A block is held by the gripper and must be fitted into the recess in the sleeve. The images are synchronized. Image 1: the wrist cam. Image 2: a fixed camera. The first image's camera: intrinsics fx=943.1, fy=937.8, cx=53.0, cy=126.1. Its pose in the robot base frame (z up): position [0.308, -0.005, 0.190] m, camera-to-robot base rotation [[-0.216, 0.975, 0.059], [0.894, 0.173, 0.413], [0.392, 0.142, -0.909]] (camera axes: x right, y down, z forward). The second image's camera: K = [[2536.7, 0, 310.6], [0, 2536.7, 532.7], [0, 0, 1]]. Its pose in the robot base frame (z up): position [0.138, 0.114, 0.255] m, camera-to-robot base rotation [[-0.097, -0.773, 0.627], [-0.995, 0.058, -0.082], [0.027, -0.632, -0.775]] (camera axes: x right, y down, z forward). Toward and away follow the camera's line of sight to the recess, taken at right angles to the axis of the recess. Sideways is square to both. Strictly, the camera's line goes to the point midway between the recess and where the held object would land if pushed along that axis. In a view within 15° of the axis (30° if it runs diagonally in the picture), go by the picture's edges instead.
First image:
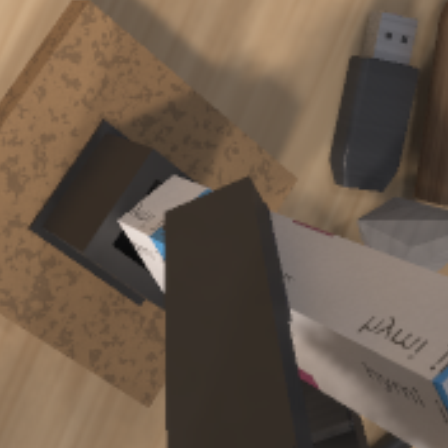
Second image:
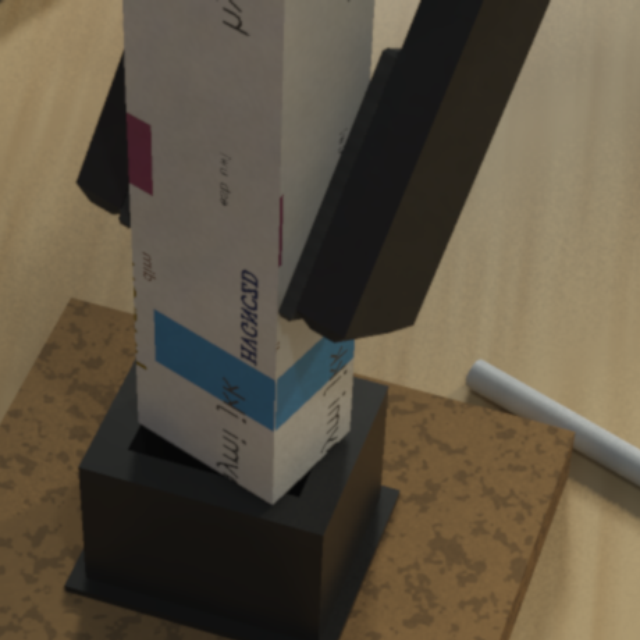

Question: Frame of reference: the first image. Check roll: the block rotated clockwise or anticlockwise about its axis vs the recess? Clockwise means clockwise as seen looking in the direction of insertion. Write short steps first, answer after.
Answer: Across its leading end, its midline runs from [142, 256] to [193, 214]
Matched to the recess, that would run from [149, 263] to [186, 207]
So it's rolled about 19° clockwise
Answer: clockwise
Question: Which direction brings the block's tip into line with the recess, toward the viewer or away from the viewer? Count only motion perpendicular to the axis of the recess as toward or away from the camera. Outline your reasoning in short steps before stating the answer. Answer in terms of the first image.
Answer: The first image: leading end at [168, 235], recess at [170, 239]
The second image: leading end at [244, 429], recess at [235, 425]
Let g be the gap along the axis, d the offset away from the first image's camera, and s the offset downward in the first image
s ≈ -0.5 mm
In the first image it looks -0.8 mm out along the axis: 0.56 g + 0.83 d = -0.8
In the second image it looks 1.0 mm across the axis (right is positive): -0.98 d + 0.18 s = 1.0
Solving: g = 0.2 mm, d = -1.1 mm
Answer: away
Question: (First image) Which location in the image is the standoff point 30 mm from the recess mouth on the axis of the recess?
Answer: [259, 283]
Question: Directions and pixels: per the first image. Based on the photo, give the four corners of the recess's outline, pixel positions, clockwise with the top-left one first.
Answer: [156, 178], [226, 233], [184, 297], [111, 245]
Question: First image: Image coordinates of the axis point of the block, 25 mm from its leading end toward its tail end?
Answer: [239, 270]
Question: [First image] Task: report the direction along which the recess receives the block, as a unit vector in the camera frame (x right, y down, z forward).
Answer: [-0.39, -0.14, 0.91]
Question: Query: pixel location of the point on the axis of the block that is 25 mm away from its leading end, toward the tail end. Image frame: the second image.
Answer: [245, 278]
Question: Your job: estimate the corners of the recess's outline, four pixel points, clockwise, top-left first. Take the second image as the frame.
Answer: [175, 357], [342, 402], [299, 497], [127, 449]
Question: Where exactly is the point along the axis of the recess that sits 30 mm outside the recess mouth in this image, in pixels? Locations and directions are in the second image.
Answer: [237, 242]
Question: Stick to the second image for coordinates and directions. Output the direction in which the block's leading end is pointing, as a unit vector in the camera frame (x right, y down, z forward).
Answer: [-0.03, 0.63, 0.77]
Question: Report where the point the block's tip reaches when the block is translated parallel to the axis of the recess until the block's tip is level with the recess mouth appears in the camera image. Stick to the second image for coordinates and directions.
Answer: [244, 430]
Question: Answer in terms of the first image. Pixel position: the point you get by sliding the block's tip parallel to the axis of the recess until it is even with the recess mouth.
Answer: [167, 235]
